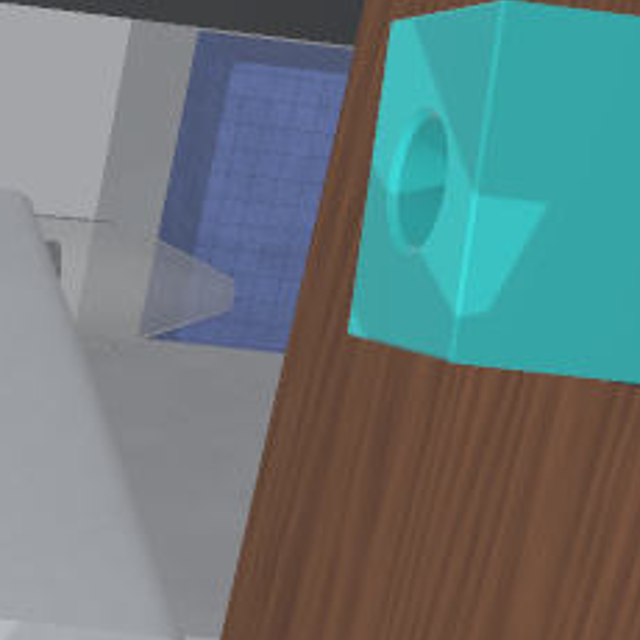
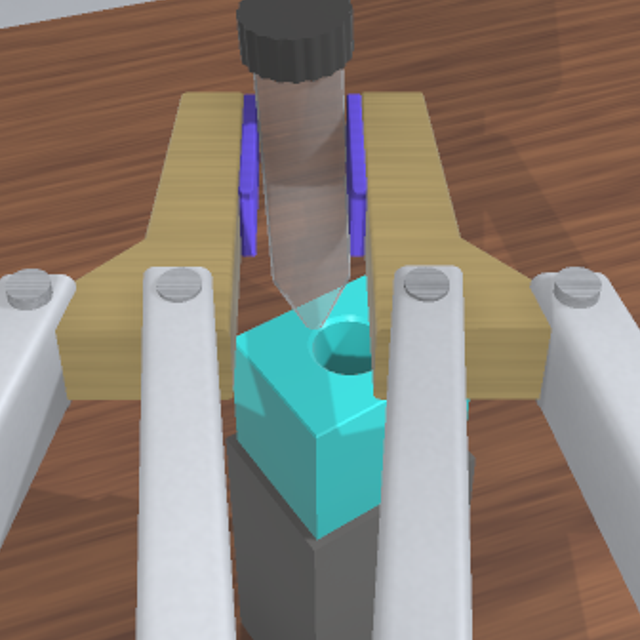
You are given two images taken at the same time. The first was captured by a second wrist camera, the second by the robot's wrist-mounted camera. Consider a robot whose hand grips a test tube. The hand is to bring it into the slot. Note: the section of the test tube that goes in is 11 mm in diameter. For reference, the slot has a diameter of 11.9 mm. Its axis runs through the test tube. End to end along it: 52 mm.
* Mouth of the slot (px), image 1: [416, 181]
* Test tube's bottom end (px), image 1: [230, 294]
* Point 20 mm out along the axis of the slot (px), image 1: [199, 155]
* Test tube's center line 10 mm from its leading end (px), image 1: [114, 284]
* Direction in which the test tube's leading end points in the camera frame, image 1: [0.99, 0.08, 0.06]
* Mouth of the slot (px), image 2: [349, 344]
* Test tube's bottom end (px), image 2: [314, 322]
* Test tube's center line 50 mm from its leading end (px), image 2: [295, 22]
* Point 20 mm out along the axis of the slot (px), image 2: [350, 251]
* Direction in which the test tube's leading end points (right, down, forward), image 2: [0.05, 0.78, 0.63]
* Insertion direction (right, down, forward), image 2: [0.02, 0.78, 0.63]
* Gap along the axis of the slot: 17.8 mm
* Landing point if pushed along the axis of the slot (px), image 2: [315, 405]
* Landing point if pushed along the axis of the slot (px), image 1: [431, 316]
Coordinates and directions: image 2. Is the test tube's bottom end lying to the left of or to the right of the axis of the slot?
Left
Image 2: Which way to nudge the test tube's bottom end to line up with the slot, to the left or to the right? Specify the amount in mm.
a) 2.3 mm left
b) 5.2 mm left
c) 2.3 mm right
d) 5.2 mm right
d
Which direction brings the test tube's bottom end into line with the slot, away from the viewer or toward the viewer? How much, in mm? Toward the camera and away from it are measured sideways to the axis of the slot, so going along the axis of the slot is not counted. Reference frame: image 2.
Away, 12.9 mm
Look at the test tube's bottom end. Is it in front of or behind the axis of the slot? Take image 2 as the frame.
In front
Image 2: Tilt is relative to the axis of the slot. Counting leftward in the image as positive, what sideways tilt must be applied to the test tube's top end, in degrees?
-2.1°
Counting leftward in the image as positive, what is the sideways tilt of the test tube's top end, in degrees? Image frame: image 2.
2.1°
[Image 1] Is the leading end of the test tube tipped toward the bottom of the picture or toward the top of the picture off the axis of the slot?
Up
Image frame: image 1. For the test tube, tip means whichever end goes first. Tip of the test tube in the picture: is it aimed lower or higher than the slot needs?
higher
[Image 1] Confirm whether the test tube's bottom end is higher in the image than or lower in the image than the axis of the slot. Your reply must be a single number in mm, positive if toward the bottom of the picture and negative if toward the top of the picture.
+11.7
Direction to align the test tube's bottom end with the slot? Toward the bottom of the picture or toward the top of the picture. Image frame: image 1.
Up
